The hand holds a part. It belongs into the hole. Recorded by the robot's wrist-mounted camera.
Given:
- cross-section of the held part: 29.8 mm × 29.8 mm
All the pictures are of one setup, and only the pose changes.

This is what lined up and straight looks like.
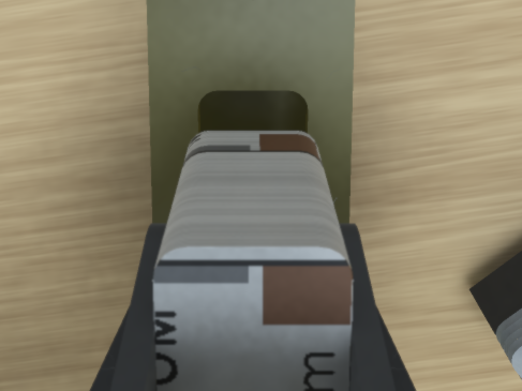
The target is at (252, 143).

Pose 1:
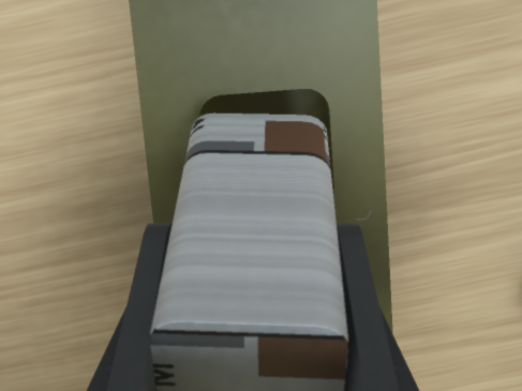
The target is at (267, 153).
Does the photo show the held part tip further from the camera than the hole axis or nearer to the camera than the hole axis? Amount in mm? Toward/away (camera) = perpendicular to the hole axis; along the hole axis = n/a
1 mm further
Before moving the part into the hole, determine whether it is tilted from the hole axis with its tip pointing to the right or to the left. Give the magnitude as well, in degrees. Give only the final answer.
3.1° right
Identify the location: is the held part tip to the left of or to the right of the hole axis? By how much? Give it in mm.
2 mm left
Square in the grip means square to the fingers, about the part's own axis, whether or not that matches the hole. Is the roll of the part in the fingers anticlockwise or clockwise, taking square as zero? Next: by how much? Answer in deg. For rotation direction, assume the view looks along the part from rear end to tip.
0.4° anticlockwise
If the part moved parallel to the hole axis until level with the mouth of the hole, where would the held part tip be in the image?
(258, 156)

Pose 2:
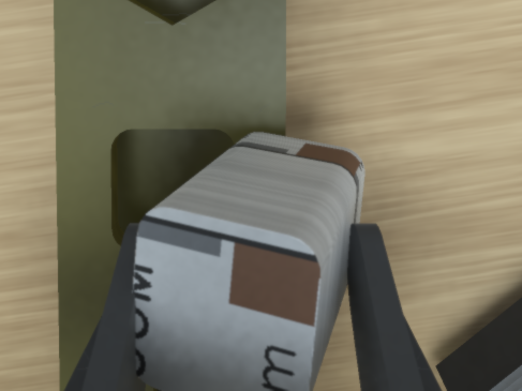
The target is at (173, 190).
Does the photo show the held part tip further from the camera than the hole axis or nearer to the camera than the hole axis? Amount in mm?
3 mm nearer
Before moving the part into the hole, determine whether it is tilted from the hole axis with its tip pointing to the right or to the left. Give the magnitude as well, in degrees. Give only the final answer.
17.8° right
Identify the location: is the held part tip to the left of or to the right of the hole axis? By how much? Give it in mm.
29 mm right
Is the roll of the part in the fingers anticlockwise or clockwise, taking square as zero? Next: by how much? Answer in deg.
5.5° clockwise
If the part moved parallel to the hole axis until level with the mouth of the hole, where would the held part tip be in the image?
(292, 187)

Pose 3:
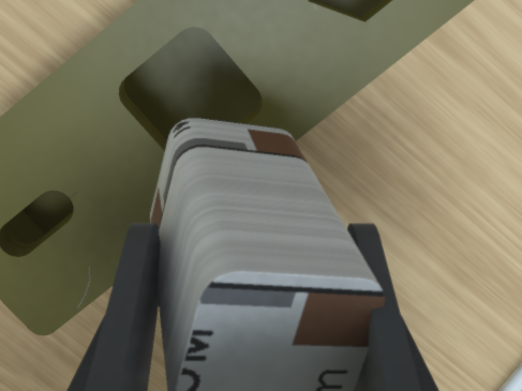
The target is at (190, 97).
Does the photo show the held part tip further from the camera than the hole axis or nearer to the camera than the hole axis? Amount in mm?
10 mm further
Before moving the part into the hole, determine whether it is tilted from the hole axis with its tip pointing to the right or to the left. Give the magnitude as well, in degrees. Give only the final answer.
14.2° left
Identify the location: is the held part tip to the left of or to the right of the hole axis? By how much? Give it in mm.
12 mm right
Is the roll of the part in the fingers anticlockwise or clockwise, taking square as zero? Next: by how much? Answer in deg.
14.5° clockwise
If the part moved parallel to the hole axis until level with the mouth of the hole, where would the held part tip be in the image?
(227, 140)

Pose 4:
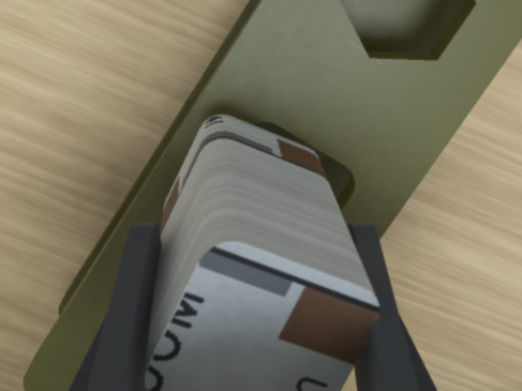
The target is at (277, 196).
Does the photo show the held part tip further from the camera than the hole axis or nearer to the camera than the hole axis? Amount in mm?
6 mm nearer
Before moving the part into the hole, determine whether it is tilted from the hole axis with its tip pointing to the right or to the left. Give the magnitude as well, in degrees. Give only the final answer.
4.5° left
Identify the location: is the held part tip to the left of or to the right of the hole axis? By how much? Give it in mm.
8 mm left
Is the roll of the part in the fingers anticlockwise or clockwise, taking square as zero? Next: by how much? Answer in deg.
25.0° clockwise
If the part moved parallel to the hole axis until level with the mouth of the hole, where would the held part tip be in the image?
(242, 174)

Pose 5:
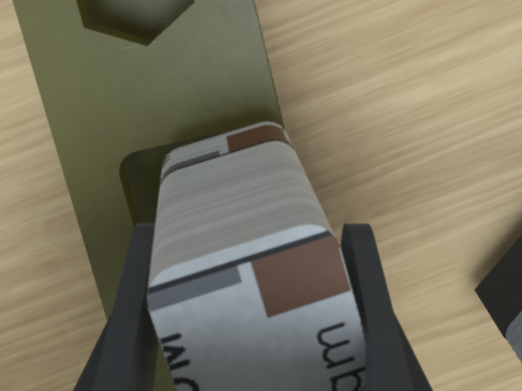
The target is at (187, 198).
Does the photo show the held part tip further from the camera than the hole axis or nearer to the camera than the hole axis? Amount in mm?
9 mm nearer
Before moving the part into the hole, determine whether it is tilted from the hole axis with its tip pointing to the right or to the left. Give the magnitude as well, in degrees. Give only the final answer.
4.7° left
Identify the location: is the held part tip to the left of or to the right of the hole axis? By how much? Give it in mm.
12 mm right
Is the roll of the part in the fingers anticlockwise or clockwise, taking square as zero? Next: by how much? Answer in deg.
15.7° anticlockwise
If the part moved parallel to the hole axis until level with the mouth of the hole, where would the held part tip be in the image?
(237, 170)

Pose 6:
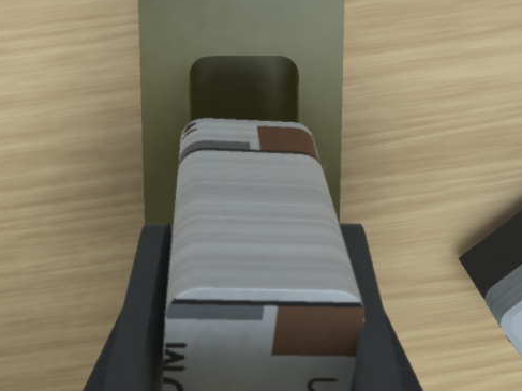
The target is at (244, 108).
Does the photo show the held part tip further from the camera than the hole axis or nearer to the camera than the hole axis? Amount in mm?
6 mm further
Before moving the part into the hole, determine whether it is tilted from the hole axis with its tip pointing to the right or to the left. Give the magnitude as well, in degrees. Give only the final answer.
2.6° left
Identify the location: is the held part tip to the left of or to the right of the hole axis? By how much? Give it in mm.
0 mm
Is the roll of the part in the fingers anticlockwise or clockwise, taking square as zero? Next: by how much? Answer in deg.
5.1° clockwise
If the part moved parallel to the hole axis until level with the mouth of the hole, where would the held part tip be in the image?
(243, 127)

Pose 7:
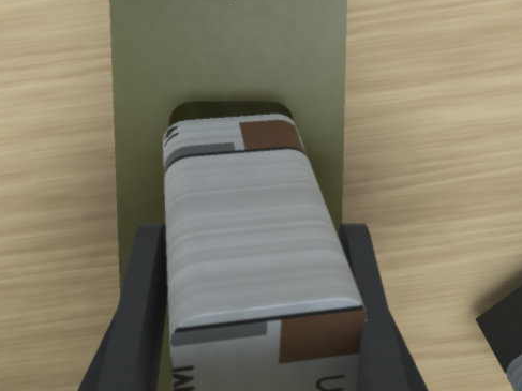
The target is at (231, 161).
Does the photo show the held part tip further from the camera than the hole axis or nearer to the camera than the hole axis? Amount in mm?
2 mm nearer
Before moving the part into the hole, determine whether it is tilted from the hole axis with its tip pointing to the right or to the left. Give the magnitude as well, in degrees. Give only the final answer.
10.2° left
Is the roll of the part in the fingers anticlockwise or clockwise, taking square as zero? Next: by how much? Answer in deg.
1.2° clockwise
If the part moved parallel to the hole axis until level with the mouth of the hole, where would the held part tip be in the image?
(232, 152)
